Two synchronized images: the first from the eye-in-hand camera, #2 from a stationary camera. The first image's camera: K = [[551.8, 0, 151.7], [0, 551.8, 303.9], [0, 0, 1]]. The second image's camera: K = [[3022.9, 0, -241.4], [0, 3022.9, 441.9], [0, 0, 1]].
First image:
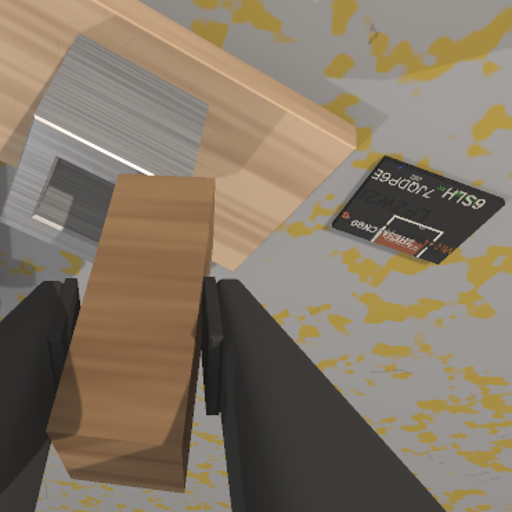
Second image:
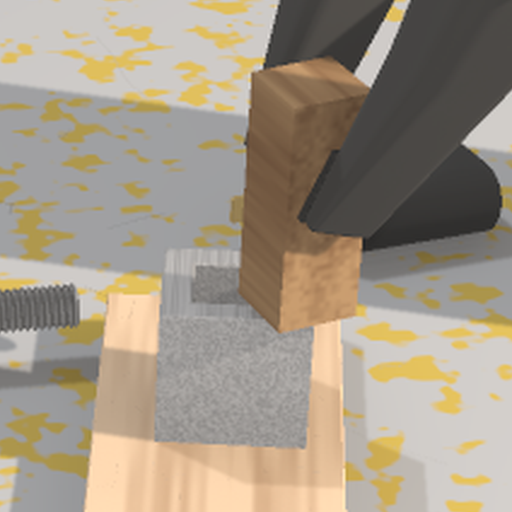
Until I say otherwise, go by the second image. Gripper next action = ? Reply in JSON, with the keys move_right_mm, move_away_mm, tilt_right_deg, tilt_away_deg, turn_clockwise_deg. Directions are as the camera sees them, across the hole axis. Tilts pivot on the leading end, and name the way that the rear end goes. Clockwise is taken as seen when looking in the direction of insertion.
{"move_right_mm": -11.8, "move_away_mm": 13.1, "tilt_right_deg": 0, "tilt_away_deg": 3, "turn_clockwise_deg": 29}
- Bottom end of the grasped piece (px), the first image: (168, 211)
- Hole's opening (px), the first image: (86, 208)
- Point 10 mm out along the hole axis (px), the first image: (72, 245)
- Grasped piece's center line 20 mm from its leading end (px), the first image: (152, 296)
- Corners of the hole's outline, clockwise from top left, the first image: (58, 159), (142, 200), (110, 251), (34, 216)
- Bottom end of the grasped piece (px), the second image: (296, 304)
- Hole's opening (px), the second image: (237, 283)
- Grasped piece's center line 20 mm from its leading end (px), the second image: (303, 215)
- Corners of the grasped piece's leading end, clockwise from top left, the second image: (238, 293), (313, 276), (355, 316), (278, 333)
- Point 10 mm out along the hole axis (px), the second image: (240, 239)
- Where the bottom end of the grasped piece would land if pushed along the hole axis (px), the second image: (295, 316)
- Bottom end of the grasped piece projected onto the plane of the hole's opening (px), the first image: (170, 201)
